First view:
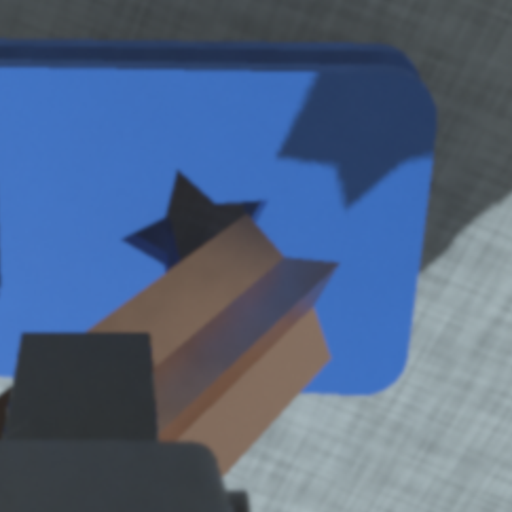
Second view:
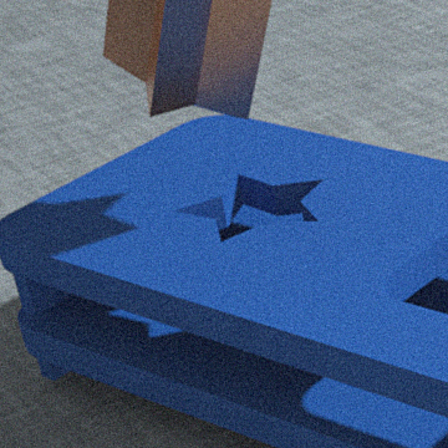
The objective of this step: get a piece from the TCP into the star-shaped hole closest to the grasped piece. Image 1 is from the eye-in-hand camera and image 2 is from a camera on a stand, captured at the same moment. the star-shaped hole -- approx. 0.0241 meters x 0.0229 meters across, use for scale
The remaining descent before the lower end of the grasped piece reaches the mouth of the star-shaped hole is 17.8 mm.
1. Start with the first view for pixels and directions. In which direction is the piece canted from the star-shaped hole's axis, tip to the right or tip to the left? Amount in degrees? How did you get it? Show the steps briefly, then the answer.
Tip at [271, 293]
30 mm back along its center line: [175, 378]
If it were straight, that would be at [276, 394]
The difference has a component of 101.5 px to the left
At about 8.28 px/mm, that's 101.5 / 8.28 = 12.3 mm
Its back end leans asin(12.3 / 30) = 24° that way, so its tip points to the right
=> 24° right

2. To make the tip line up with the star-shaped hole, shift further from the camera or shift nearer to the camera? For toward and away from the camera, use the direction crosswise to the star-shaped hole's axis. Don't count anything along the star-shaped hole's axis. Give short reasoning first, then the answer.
The first view: tip at [271, 293], star-shaped hole at [200, 242]
The second view: tip at [185, 81], star-shaped hole at [255, 204]
Let g be the gap along the axis, d the offset away from the first view's camera, and s the offset to the right in the first view
s ≈ 10.7 mm
In the first view it looks 6.5 mm out along the axis: 0.37 g + 0.93 d - 0.07 s = 6.5
In the second view it looks 19.4 mm out along the axis: 0.91 g + 0.3 d + 0.29 s = 19.4
Solving: g = 17.7 mm, d = 0.8 mm
=> nearer

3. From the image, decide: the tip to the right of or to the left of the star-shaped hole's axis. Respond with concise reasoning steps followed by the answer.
Tip at [271, 293], star-shaped hole at [200, 242]
Gap along the axis ≈ 17.8 mm
Pushed straight in, it lands at [268, 247]
Its miss has a component of 68.7 px to the right
Scale that way ≈ 6.43 px/mm
Offset = 68.7 / 6.43 = 10.7 mm
=> right
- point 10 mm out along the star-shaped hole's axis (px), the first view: [198, 266]
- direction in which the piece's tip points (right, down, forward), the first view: [0.54, -0.37, 0.76]
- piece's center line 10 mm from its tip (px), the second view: [194, 25]
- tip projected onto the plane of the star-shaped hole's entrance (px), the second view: [206, 190]

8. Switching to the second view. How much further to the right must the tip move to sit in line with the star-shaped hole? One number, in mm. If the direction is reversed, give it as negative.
7.1

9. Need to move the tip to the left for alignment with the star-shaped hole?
no
